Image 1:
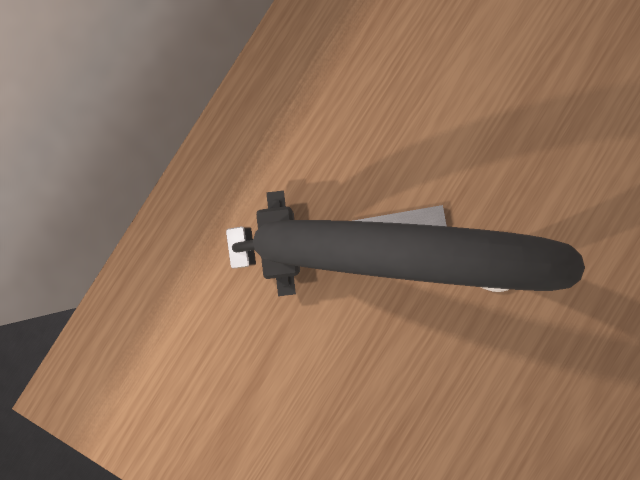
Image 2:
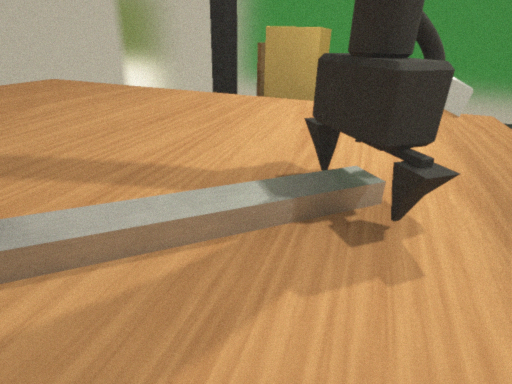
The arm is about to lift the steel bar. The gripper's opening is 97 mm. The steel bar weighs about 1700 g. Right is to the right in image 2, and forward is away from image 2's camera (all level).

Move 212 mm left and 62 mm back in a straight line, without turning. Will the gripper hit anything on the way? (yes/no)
no
